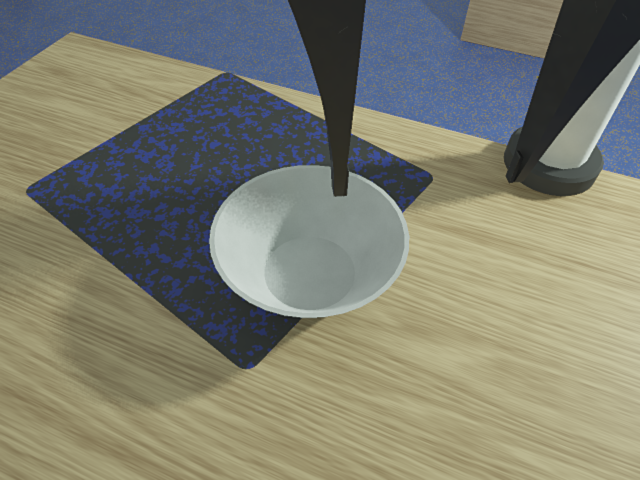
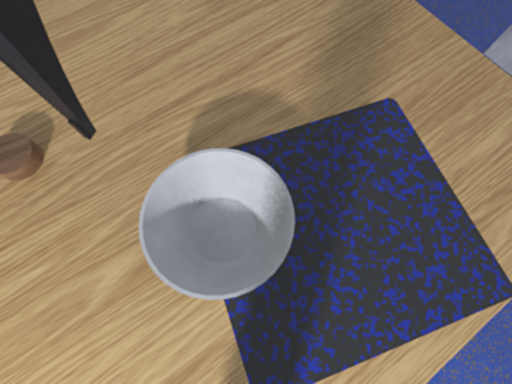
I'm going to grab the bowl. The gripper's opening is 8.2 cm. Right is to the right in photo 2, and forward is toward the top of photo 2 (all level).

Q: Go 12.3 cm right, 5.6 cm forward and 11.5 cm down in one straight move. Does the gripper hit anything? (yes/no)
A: no
